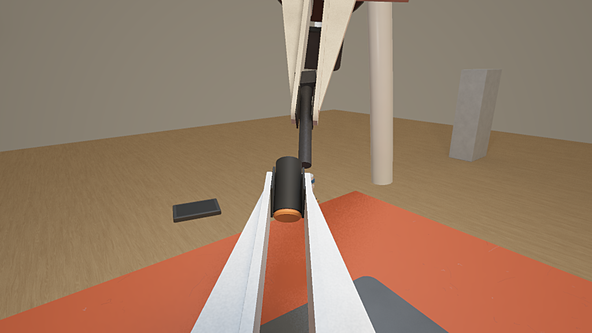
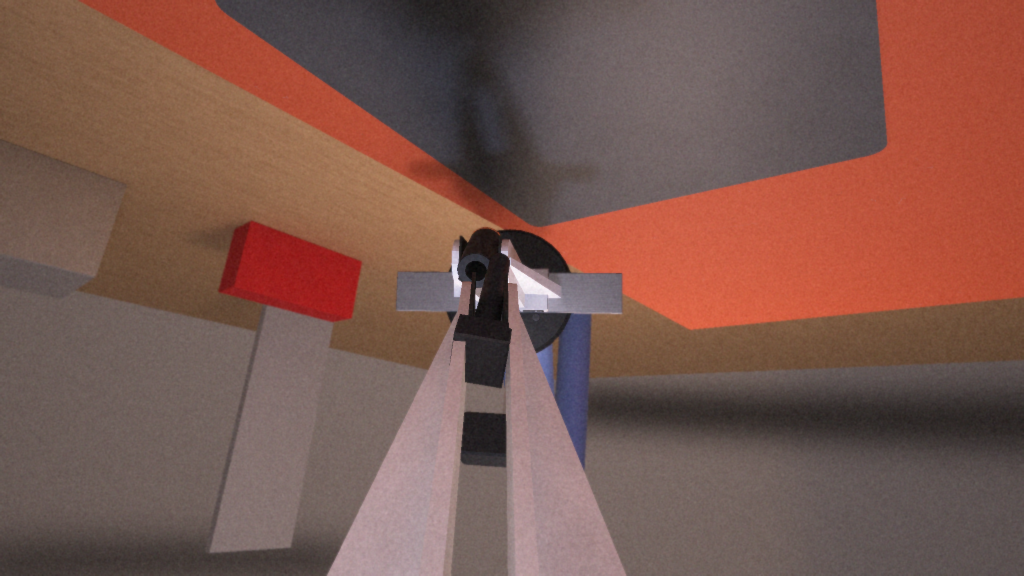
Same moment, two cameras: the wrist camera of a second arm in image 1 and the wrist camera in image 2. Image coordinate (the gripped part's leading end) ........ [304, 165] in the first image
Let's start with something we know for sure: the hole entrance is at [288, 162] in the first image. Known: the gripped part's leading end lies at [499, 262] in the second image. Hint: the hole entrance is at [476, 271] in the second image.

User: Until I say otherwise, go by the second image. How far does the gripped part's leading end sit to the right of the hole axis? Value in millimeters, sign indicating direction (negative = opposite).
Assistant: 7.1

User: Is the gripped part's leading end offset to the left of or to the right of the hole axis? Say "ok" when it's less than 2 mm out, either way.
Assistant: Right
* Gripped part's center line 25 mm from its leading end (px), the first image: [305, 128]
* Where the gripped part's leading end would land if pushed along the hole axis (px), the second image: [499, 262]
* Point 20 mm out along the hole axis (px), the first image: [289, 131]
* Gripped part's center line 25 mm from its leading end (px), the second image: [493, 292]
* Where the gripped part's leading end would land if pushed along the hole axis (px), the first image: [304, 166]
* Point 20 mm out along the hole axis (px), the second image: [467, 294]

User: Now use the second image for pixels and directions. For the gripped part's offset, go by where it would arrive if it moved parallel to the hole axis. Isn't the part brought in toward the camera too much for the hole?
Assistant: Yes

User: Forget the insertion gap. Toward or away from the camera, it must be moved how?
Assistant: Away from the camera

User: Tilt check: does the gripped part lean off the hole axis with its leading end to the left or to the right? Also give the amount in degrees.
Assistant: 1° left
